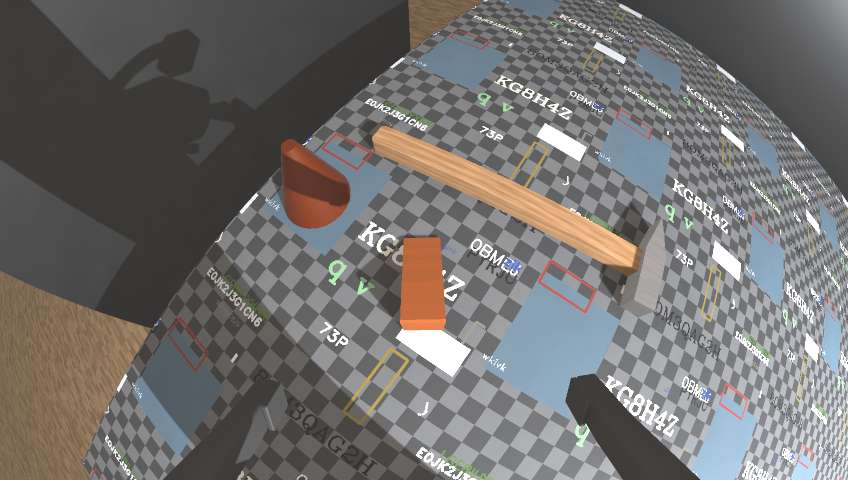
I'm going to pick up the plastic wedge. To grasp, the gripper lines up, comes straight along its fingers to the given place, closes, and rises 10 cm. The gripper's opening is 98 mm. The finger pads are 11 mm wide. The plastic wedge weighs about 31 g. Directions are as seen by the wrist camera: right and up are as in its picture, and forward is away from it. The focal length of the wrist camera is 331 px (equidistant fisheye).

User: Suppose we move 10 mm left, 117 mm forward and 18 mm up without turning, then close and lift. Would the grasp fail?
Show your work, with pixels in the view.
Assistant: Open fingertips: [338, 292] and [483, 290]
Their height above the table: 14 mm
Way in: clear.
The fingers overlap it by 27 mm from their tips.
Width at the pads: 26 mm
Once gripped, the pads press on it head-on.
Weight: about 31 g
Center of mass: [422, 292]
The pads can hold that.
Answer: No
